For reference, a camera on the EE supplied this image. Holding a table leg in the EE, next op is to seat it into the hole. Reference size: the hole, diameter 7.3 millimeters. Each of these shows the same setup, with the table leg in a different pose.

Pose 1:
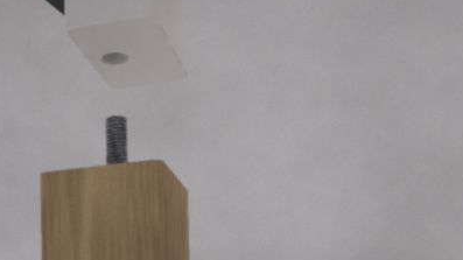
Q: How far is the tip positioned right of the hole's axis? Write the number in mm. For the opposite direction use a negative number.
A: 0.0

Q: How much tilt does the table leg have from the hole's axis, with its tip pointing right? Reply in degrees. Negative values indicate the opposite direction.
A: 0

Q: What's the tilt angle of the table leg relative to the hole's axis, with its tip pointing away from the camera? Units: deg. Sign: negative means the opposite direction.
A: 0
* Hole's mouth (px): [115, 59]
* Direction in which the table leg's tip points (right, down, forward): [-0.02, -0.99, 0.16]

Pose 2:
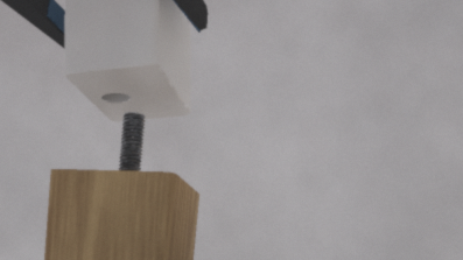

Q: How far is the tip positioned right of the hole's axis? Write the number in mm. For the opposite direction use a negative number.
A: +4.8

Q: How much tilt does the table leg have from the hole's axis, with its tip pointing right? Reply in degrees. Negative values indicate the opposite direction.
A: +4

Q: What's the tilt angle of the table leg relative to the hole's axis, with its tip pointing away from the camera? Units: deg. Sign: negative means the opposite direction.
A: -3
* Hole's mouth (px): [116, 98]
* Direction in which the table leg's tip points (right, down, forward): [0.09, -1.00, 0.05]

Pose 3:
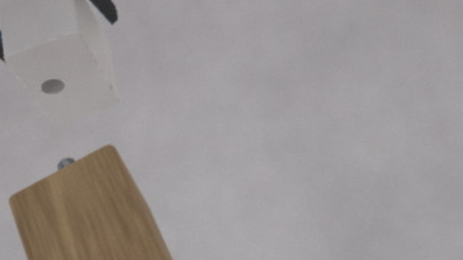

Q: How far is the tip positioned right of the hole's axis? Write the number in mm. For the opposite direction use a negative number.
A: +0.8

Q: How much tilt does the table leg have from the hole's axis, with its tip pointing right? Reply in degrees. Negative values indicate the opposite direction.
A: -9

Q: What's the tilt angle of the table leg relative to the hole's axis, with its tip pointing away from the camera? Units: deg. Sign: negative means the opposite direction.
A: +16
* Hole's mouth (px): [52, 87]
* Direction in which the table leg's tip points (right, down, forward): [-0.29, -0.73, 0.61]

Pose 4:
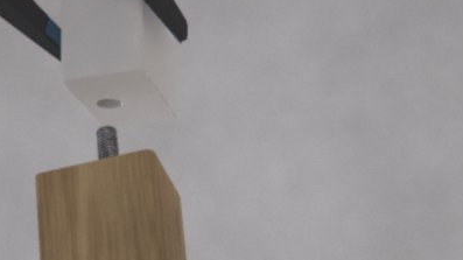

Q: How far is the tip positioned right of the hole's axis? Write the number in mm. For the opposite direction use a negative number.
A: -0.7

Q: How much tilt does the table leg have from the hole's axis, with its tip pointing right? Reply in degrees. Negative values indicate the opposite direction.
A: -3

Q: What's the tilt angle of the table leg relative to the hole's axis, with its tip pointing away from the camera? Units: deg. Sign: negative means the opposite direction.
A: +11
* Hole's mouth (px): [108, 104]
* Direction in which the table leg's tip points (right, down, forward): [-0.07, -0.93, 0.35]

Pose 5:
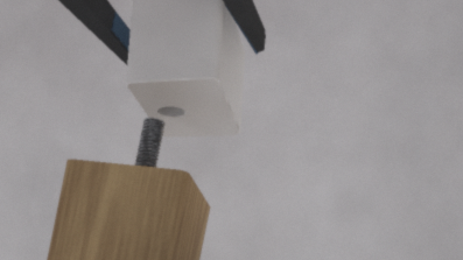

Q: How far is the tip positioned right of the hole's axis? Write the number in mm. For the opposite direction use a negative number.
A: -4.3

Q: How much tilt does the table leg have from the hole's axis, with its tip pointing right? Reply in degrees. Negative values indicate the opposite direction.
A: +7

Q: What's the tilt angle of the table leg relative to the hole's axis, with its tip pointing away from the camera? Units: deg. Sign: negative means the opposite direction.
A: 0
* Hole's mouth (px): [171, 112]
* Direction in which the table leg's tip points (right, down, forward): [0.20, -0.97, 0.15]

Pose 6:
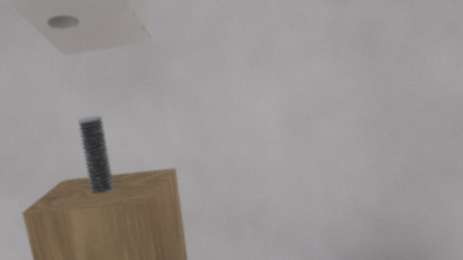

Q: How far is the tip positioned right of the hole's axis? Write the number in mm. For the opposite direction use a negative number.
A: +5.1

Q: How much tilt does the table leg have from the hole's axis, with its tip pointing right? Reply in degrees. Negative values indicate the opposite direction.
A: -8

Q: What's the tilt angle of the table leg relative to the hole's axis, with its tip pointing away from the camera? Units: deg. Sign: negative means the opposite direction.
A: -24
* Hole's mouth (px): [63, 22]
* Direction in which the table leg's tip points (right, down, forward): [-0.16, -0.93, -0.34]

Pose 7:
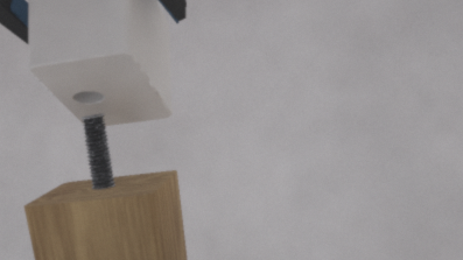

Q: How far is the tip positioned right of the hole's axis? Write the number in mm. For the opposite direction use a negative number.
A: +0.9

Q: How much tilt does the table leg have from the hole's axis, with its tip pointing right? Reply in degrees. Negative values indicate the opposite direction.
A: -8

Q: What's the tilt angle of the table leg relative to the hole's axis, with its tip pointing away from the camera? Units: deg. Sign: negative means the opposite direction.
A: -25
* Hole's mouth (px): [88, 97]
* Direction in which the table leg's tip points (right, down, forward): [-0.15, -0.95, -0.27]

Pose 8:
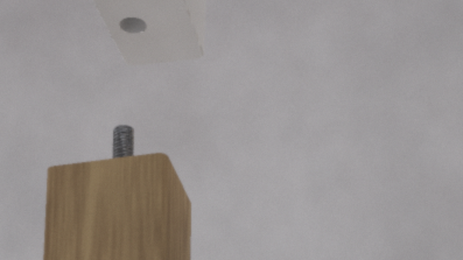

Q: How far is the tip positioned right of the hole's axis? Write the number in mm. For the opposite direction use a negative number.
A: -0.4

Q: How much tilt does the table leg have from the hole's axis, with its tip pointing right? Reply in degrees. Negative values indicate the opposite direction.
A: -2

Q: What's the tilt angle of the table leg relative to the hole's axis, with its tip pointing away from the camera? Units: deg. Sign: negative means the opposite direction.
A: +4
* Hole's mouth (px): [132, 25]
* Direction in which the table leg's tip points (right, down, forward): [0.02, -0.94, 0.34]
